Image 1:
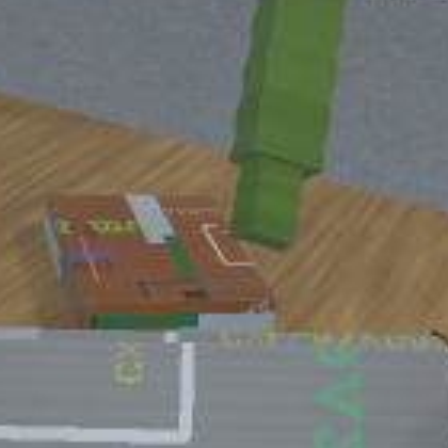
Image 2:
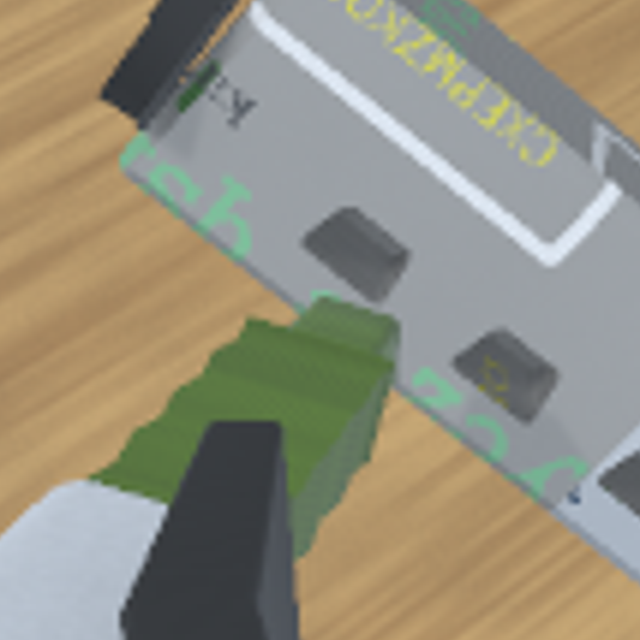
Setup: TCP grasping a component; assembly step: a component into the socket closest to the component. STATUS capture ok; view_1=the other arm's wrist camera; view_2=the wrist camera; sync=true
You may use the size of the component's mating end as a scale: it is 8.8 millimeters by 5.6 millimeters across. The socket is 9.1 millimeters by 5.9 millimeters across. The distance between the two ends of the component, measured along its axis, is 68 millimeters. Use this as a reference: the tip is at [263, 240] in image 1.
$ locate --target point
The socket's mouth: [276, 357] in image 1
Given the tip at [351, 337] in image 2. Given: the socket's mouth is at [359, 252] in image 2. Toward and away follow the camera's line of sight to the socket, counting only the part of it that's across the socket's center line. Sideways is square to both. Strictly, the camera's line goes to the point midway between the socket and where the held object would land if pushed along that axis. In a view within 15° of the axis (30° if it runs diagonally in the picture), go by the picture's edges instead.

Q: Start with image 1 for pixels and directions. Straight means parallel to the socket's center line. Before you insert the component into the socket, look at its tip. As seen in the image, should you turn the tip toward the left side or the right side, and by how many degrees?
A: The right side, 8.4 degrees

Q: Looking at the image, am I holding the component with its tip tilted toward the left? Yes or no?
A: Yes

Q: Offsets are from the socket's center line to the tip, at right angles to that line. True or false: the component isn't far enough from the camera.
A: True

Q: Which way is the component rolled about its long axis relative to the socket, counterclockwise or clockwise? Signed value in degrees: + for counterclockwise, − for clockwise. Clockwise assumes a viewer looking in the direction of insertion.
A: 26.8

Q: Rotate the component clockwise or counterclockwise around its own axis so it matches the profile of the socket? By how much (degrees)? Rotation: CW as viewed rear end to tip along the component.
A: Clockwise, 26.8°

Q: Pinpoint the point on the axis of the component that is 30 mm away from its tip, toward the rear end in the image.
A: [294, 43]

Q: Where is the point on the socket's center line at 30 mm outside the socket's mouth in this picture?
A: [276, 144]

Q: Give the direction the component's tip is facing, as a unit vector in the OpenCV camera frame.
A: [-0.18, 0.92, -0.35]

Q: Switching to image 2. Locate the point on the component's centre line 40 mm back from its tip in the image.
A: [157, 573]

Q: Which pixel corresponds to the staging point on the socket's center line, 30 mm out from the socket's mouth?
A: [291, 417]

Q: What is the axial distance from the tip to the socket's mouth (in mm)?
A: 16 mm

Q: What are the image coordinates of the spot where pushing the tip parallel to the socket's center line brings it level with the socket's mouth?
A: [382, 257]

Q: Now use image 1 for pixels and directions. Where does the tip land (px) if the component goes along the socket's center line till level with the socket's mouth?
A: [263, 356]
